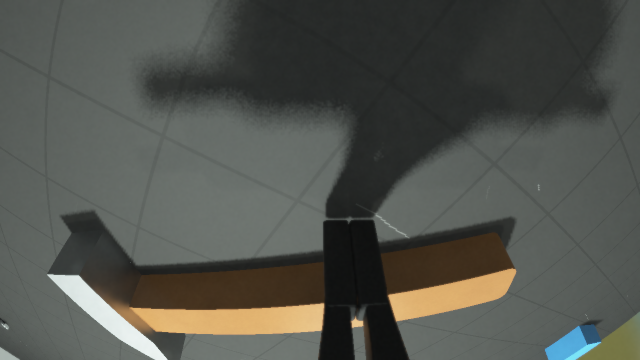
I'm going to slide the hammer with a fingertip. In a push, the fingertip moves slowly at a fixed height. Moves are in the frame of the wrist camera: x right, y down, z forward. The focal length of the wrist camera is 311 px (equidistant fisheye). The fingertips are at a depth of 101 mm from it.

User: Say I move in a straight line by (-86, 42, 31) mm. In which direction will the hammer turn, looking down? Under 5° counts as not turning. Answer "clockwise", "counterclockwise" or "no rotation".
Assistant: clockwise

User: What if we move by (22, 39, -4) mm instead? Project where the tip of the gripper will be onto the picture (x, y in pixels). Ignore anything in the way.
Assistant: (408, 336)

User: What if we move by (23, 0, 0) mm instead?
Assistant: (416, 227)

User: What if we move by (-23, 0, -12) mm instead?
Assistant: (271, 234)

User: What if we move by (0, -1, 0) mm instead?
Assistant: (346, 226)

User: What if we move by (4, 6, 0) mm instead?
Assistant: (359, 246)

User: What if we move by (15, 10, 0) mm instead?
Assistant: (392, 257)
